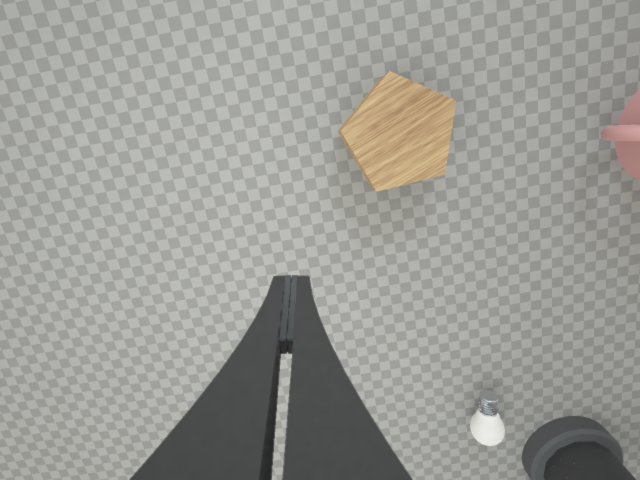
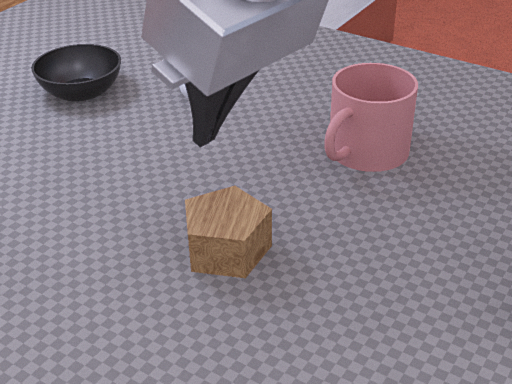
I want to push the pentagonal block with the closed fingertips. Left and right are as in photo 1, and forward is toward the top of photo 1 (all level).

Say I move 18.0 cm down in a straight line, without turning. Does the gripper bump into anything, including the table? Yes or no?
Yes
